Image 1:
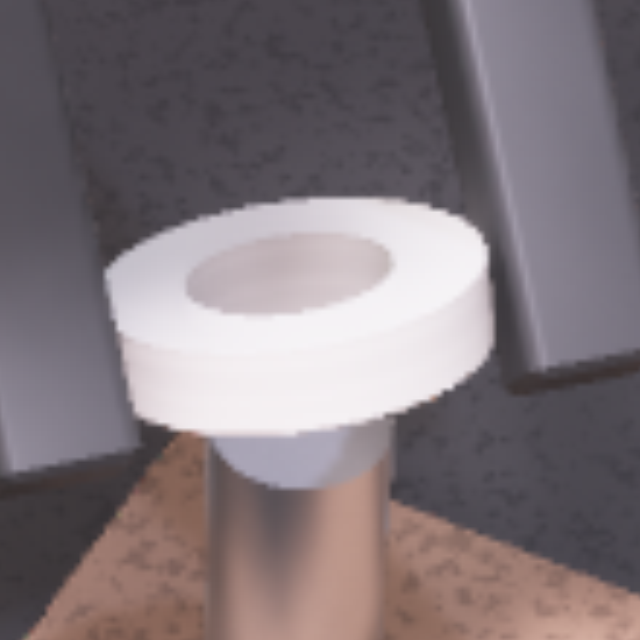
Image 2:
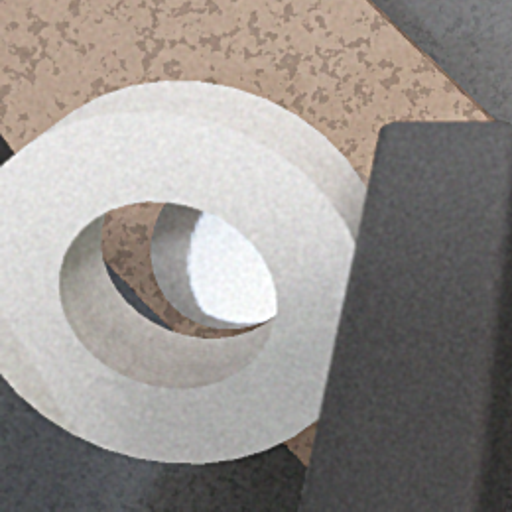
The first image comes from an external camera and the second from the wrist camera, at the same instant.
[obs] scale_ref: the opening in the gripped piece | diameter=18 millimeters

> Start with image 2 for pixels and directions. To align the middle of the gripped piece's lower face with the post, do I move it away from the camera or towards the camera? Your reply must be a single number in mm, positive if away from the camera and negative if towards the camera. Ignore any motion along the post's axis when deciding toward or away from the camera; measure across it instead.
0.4
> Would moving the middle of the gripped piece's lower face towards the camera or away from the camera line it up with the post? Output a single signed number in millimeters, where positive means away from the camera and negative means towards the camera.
0.4
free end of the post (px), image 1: (301, 421)
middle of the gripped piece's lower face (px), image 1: (299, 356)
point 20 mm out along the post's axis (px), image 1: (307, 255)
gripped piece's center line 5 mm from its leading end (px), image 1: (292, 301)
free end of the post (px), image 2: (231, 246)
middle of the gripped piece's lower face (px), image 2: (201, 253)
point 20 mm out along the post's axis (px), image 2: (135, 268)
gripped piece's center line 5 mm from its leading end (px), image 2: (179, 281)
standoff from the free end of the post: 8.3 mm
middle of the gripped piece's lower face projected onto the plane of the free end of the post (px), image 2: (236, 245)
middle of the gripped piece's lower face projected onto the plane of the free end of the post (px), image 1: (296, 423)
